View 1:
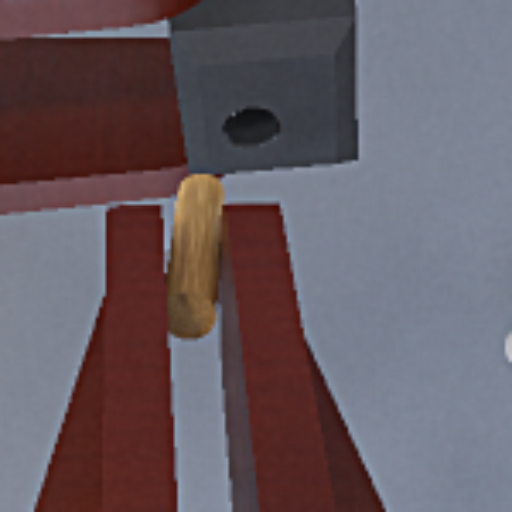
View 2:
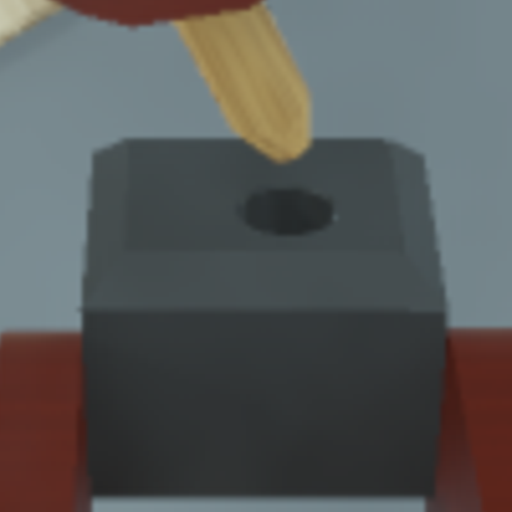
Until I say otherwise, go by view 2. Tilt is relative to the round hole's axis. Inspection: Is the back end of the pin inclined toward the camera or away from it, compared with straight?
The back end is inclined 4° toward the camera.
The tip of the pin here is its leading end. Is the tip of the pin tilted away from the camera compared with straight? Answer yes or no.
yes
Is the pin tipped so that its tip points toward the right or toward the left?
Its tip points toward the right.
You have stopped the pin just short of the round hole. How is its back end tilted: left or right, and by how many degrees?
Left, 26°
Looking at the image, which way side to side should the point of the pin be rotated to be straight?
Left
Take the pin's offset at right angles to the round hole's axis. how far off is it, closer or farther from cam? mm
closer, 5.4 mm
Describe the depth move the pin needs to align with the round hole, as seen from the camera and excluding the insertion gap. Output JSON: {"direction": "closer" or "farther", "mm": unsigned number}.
{"direction": "farther", "mm": 5.4}
